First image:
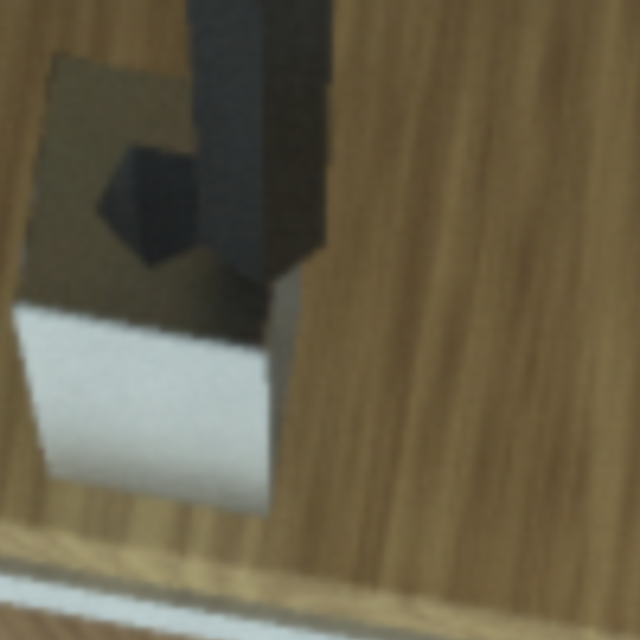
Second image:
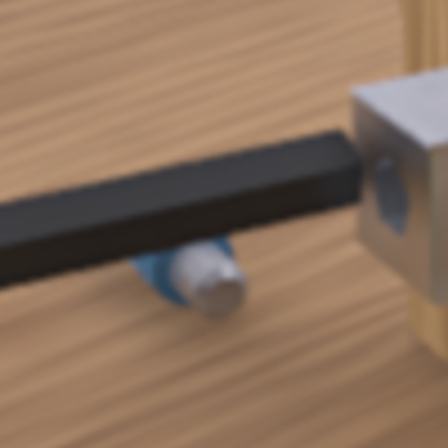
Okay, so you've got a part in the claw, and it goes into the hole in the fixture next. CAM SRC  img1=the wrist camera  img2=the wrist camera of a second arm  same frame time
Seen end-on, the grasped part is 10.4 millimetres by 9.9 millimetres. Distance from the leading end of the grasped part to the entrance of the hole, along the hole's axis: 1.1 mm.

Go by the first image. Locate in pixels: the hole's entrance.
(160, 203)
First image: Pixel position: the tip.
(262, 229)
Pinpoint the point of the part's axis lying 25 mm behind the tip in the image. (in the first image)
(260, 40)
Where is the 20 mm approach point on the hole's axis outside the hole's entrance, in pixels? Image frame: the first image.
(146, 53)
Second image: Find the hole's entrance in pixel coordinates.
(390, 196)
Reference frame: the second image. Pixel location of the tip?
(351, 166)
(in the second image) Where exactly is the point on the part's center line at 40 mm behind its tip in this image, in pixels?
(54, 234)
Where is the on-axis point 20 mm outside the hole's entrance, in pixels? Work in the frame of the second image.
(245, 231)
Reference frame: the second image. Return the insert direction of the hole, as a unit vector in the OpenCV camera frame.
[0.88, -0.23, 0.41]
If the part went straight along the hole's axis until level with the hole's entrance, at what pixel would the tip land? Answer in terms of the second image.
(358, 165)
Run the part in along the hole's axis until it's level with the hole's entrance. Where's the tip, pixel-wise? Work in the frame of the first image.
(262, 236)
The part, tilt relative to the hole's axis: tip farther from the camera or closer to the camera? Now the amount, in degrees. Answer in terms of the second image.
0 deg
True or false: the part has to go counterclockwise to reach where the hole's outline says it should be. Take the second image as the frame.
False.
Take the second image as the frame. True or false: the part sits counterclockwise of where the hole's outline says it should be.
True.
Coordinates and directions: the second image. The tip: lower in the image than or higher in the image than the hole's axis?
higher
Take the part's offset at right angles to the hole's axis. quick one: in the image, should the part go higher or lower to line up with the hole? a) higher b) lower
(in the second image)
b
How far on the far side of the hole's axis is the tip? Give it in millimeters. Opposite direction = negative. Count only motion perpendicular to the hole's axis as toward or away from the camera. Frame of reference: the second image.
7
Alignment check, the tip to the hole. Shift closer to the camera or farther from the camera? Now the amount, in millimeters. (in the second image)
closer, 7 mm
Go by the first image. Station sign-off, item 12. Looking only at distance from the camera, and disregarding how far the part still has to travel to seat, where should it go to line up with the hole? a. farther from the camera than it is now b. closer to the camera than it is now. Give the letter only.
a
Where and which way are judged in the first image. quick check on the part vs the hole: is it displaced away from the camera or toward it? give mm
toward the camera, 3 mm
